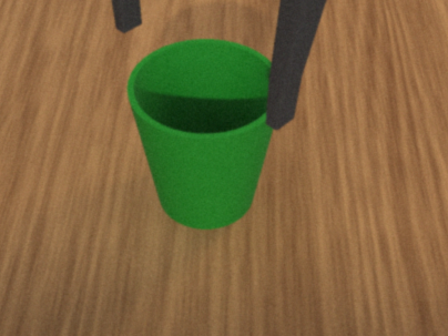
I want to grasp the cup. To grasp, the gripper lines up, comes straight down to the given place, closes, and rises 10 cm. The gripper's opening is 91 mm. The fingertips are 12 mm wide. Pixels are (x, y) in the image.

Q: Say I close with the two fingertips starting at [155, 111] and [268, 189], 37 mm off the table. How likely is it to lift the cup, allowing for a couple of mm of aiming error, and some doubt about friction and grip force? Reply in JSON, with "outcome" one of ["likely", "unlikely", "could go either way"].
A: {"outcome": "likely"}
